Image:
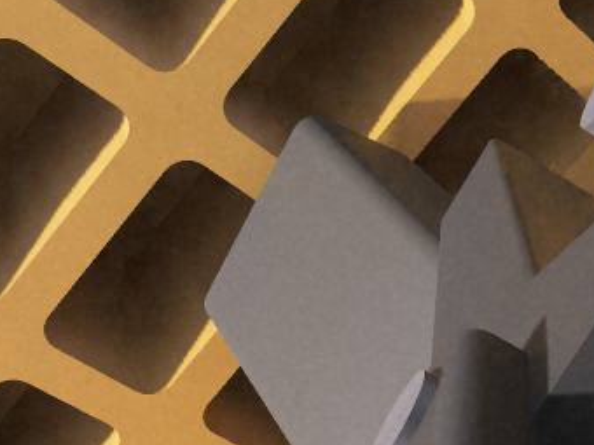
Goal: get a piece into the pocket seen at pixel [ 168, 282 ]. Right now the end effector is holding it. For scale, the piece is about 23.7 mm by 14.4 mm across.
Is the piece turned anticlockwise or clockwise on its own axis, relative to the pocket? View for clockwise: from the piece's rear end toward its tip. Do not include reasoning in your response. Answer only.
anticlockwise
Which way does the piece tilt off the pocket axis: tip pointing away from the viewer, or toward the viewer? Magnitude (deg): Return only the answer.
2 degrees toward
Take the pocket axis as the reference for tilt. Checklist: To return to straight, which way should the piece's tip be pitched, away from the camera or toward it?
The tip should be pitched 2° away from the camera.
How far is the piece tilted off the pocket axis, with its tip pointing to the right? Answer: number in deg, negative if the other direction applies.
-7
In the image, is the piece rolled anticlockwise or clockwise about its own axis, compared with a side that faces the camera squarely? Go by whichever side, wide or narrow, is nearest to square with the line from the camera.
anticlockwise
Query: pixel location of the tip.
(308, 235)
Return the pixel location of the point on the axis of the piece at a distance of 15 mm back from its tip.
(364, 300)
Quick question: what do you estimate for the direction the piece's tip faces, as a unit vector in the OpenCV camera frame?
[-0.44, -0.47, 0.76]
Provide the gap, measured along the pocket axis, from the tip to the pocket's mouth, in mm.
1.5
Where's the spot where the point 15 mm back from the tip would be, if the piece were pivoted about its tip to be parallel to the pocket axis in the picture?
(345, 303)
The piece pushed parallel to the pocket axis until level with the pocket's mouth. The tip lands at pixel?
(305, 229)
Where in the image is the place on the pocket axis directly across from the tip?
(170, 289)
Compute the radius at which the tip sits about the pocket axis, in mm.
15.0
